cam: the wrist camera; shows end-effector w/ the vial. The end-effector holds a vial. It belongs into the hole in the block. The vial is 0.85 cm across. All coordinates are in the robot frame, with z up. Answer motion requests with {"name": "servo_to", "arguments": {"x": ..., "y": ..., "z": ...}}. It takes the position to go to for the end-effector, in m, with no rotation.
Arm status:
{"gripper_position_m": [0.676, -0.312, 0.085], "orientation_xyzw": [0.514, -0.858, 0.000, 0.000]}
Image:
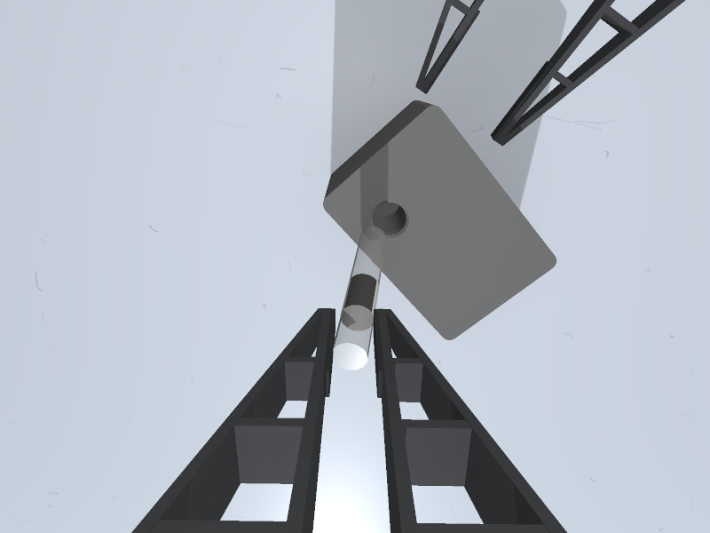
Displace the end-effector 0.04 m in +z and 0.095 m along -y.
{"name": "servo_to", "arguments": {"x": 0.676, "y": -0.407, "z": 0.125}}
